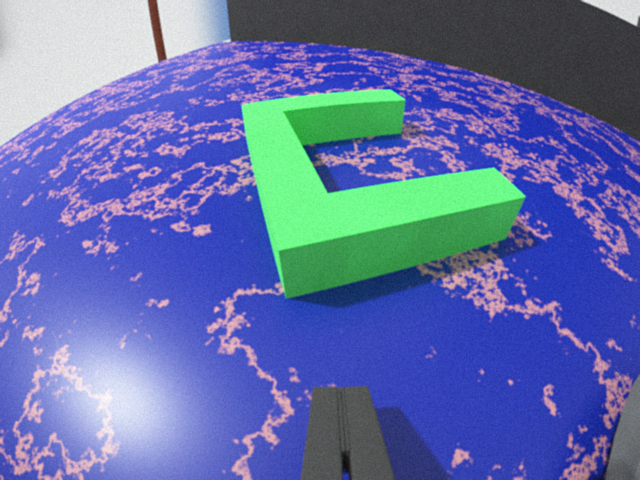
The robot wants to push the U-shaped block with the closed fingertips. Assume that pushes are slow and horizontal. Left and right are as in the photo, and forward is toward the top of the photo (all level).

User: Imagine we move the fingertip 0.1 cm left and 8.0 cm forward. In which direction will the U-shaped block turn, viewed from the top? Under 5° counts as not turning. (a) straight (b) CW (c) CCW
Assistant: a
